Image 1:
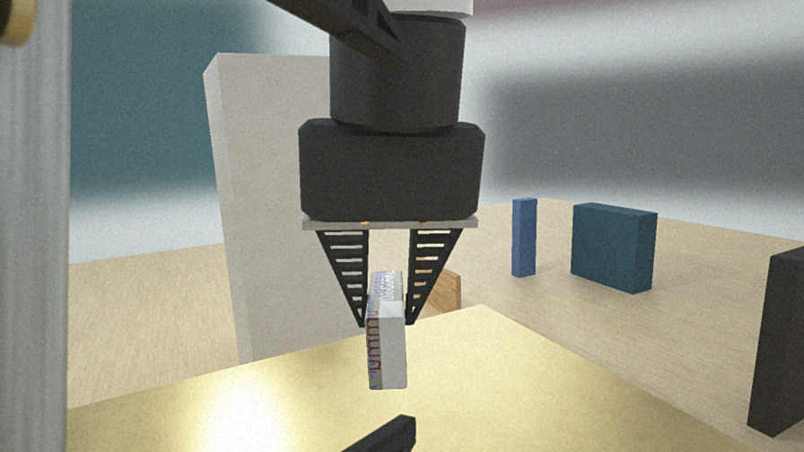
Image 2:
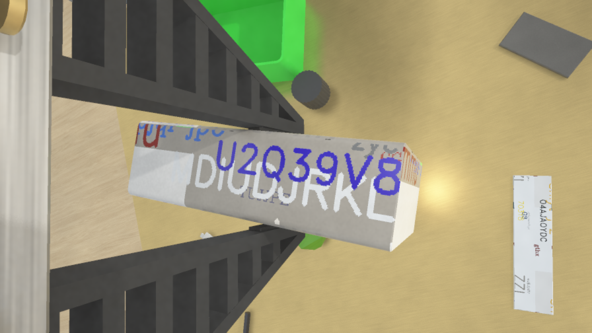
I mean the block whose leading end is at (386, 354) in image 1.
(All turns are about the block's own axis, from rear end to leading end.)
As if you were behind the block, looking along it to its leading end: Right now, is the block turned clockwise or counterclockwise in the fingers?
clockwise
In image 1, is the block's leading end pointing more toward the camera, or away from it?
toward
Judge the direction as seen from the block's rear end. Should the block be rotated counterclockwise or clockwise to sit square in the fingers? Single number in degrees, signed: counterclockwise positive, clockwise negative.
4
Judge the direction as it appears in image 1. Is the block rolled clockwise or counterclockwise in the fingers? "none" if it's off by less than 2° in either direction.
counterclockwise
